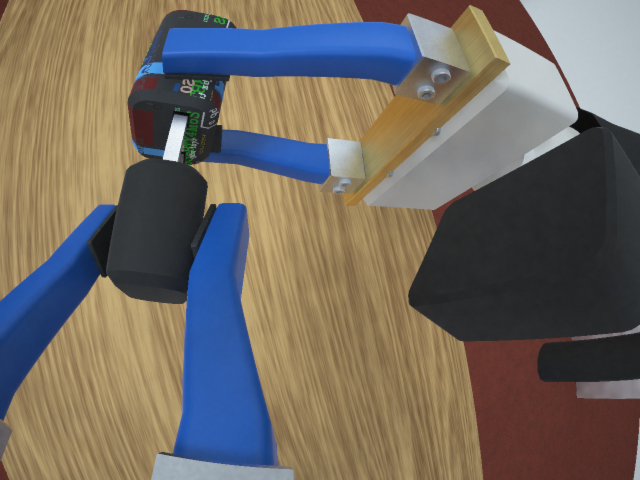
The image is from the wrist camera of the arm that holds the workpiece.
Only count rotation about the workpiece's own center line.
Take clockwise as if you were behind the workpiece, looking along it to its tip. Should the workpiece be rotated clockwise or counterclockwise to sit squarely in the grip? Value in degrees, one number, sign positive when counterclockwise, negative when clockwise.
+22
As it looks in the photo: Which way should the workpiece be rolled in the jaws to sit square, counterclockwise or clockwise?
Counterclockwise
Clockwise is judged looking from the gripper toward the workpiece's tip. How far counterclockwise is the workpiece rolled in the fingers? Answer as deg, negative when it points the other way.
-22
